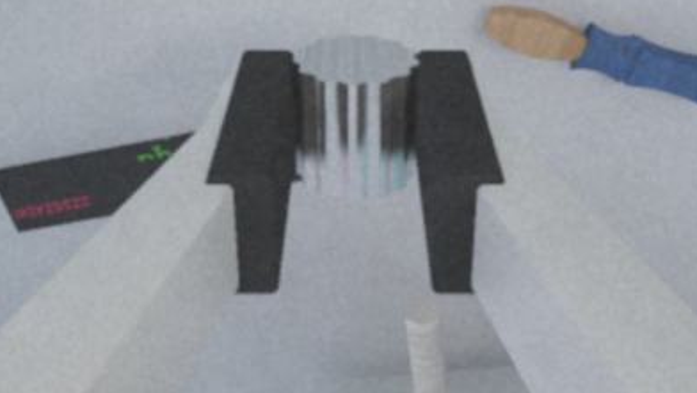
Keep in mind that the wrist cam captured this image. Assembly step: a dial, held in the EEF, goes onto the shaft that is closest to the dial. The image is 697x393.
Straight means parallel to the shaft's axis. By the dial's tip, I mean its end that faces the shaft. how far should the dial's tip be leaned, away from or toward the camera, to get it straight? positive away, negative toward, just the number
+4°
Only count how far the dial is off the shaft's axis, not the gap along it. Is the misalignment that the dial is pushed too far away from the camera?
Yes
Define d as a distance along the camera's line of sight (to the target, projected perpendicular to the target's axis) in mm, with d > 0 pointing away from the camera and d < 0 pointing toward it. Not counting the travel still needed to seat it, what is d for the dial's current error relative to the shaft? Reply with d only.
6
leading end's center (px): x=356, y=168
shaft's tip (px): x=421, y=312
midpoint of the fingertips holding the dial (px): x=355, y=98
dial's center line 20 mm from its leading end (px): x=356, y=59
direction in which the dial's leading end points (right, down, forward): [0.00, 0.92, 0.40]
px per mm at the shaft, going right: 5.7
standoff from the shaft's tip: 28 mm
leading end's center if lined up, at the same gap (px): x=408, y=185
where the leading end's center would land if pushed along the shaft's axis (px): x=373, y=293
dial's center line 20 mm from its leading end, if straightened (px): x=341, y=65
